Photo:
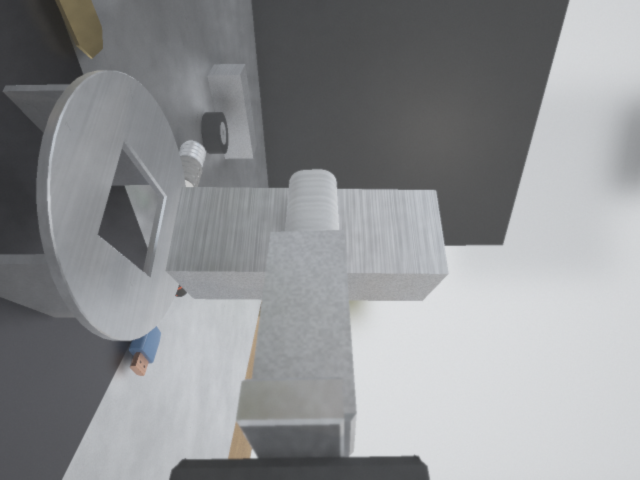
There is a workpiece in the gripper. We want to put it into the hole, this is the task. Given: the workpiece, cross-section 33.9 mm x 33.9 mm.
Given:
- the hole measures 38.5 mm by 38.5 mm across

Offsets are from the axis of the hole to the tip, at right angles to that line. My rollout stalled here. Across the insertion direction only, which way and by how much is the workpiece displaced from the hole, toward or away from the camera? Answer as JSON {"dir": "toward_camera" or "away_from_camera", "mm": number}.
{"dir": "away_from_camera", "mm": 2.8}

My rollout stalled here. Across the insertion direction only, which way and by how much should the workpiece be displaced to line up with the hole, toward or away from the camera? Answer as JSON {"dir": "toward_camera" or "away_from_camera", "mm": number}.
{"dir": "toward_camera", "mm": 2.8}

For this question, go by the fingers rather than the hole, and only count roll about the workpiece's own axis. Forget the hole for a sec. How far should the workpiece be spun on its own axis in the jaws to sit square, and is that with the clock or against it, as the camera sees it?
19 degrees with the clock

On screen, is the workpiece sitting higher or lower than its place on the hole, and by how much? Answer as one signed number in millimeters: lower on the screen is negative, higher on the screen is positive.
-13.6 mm
